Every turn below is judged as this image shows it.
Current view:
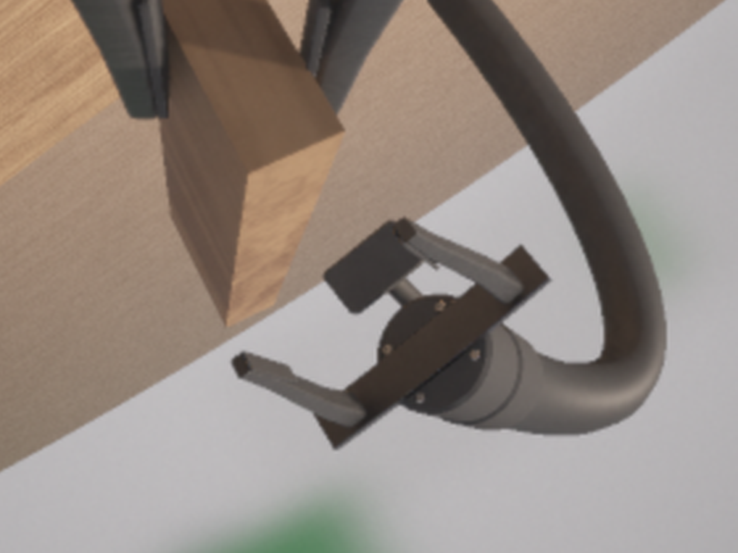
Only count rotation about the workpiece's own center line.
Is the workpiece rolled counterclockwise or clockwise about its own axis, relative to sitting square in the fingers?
Counterclockwise
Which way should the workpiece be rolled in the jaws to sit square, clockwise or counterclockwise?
Clockwise
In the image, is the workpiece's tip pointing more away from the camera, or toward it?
Away
